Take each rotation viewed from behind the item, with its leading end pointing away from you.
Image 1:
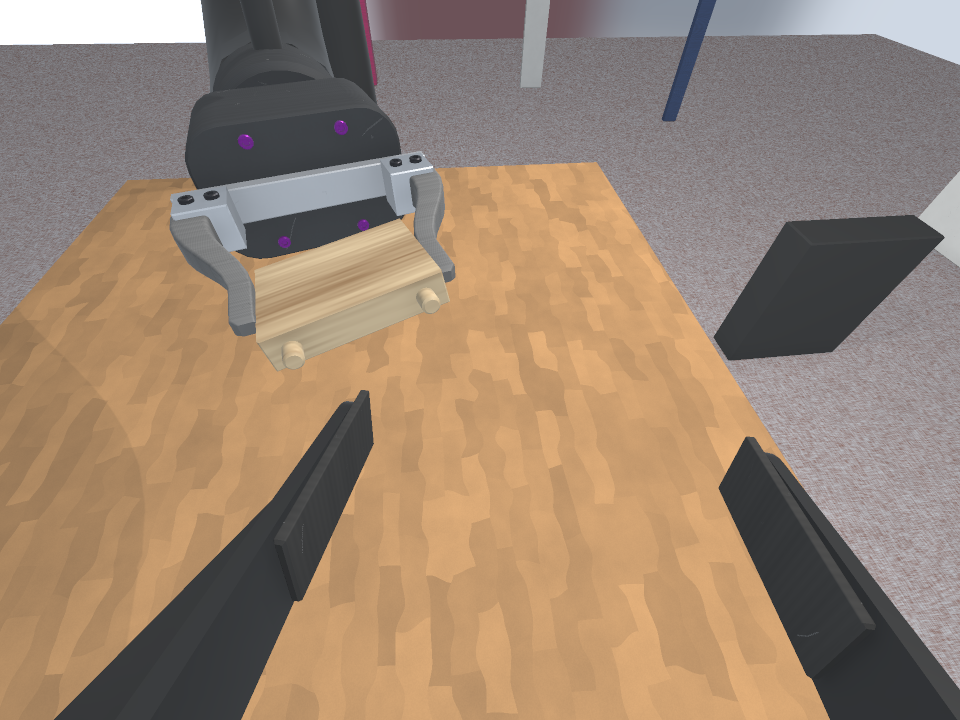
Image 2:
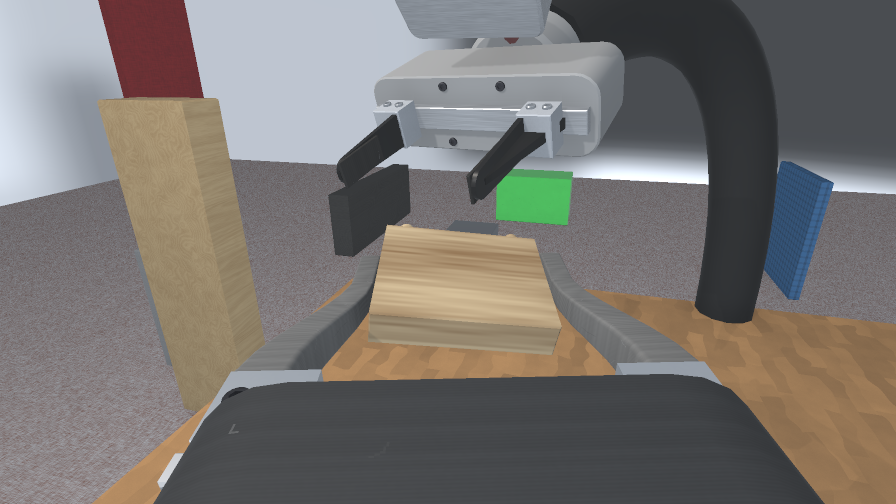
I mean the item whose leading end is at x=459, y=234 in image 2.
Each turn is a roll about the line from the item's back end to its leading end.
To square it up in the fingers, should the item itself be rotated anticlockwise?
Yes
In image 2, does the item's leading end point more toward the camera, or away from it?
Away
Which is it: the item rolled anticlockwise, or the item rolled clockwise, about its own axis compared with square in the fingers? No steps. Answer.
Clockwise
